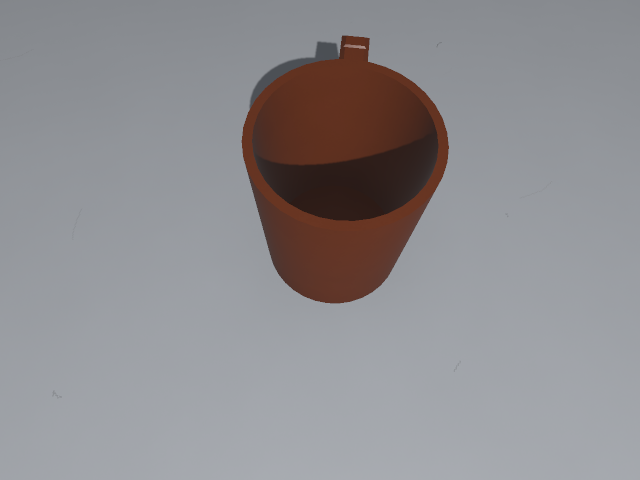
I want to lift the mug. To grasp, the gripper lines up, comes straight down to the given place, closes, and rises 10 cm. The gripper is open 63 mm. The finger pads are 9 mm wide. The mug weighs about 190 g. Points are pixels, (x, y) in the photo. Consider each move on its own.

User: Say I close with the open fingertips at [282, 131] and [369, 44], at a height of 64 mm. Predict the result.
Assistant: A finger hits the mug on the way in.

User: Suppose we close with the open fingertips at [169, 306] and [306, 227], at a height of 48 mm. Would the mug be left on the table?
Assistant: No

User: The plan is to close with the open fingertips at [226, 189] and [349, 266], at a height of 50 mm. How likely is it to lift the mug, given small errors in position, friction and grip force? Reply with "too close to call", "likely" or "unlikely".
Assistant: unlikely

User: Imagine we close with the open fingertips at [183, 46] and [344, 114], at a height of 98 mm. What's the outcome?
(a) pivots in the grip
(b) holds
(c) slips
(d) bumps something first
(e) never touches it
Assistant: e

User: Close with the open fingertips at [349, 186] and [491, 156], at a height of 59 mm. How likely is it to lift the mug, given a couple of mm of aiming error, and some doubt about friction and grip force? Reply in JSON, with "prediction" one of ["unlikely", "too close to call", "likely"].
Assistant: {"prediction": "likely"}

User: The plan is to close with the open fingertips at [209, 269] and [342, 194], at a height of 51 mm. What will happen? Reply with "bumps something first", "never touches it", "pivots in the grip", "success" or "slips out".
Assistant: success

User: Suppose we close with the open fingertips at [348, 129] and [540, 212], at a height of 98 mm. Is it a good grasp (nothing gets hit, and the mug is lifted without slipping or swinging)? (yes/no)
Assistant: no

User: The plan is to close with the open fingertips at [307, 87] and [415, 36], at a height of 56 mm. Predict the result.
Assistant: A finger catches its edge, and pushes it aside.

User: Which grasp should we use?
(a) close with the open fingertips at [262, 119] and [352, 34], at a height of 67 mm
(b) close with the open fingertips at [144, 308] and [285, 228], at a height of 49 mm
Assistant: (b)

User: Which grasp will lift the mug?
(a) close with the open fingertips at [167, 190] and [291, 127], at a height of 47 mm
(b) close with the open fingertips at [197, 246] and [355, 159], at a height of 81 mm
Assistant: (b)
